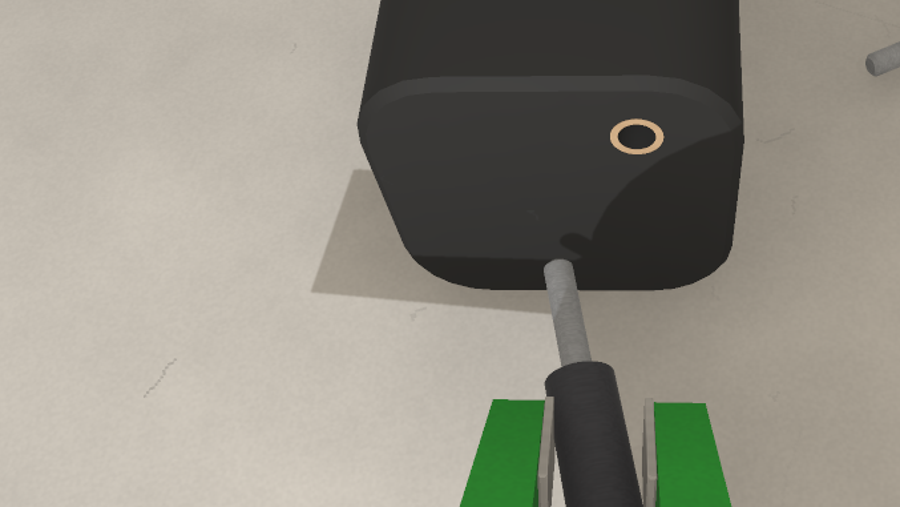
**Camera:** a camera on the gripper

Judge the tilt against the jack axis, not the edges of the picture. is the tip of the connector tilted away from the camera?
yes
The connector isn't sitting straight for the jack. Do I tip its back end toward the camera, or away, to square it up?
Away
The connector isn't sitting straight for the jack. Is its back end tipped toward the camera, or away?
Toward
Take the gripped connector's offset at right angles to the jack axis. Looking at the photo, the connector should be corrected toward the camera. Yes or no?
Yes
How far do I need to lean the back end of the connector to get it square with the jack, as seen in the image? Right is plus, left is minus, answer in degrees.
-12°
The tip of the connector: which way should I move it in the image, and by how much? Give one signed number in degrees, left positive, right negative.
-12°
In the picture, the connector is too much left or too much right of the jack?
Too much left
